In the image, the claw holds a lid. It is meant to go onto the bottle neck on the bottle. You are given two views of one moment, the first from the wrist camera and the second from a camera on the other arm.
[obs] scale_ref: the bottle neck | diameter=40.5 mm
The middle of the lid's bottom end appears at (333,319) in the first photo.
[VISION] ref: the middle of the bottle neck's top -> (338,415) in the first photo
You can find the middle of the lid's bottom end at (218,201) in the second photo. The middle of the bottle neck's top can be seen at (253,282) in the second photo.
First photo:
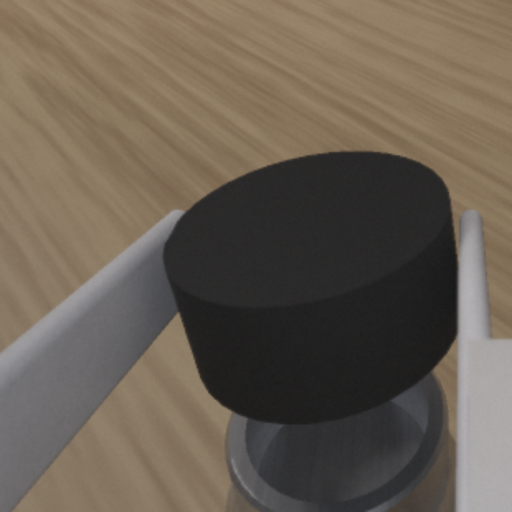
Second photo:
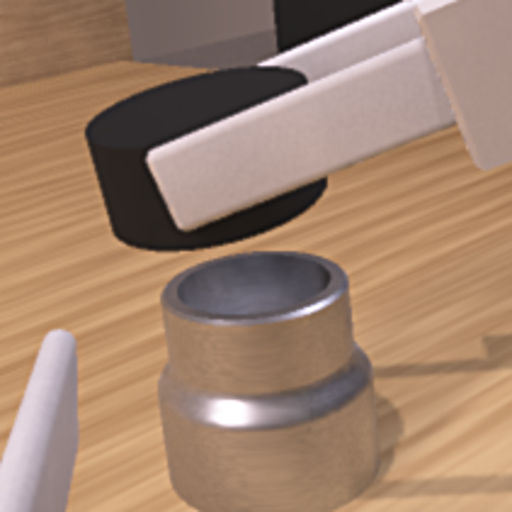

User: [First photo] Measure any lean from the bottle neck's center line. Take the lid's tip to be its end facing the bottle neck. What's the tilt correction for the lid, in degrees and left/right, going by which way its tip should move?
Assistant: 4° left
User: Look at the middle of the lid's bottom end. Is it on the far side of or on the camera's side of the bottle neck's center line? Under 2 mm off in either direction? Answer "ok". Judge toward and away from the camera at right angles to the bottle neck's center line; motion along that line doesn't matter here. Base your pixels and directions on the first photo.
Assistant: far side
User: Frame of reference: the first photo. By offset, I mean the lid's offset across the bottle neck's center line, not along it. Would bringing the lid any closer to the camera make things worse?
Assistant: No
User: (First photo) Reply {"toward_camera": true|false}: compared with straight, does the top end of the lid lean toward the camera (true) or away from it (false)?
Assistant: {"toward_camera": false}
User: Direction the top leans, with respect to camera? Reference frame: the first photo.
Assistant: Away from the camera.
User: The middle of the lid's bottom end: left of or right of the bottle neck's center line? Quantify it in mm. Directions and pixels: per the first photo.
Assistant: 1 mm right
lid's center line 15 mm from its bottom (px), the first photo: (318,249)
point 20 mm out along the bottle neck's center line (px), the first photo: (328,337)
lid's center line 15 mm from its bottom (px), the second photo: (202,135)
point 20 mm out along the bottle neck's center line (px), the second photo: (242,193)
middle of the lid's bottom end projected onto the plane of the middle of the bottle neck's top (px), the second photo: (228,284)
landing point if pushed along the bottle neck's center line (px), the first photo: (342,390)
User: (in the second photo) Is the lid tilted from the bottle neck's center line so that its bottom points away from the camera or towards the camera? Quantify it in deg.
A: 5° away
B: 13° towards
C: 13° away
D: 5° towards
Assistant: A
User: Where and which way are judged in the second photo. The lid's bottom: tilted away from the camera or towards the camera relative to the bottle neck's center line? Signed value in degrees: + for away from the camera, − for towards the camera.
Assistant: 5
